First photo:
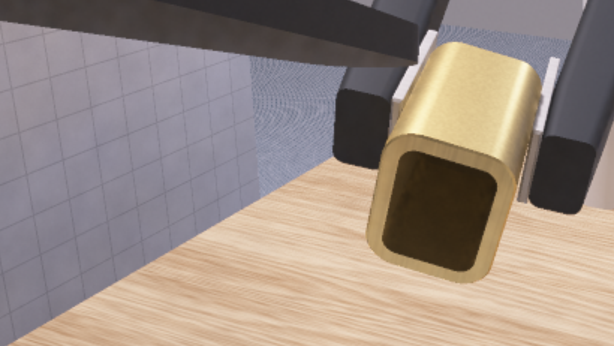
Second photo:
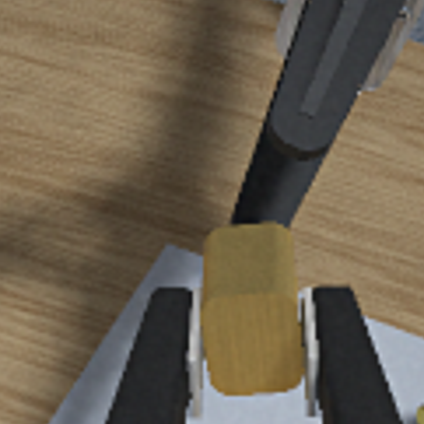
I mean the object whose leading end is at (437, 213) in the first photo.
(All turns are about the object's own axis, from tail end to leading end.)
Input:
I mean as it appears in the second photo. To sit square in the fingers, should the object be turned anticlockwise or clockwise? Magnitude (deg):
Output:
Clockwise, 4.8 degrees
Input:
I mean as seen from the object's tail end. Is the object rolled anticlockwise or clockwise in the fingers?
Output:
Anticlockwise
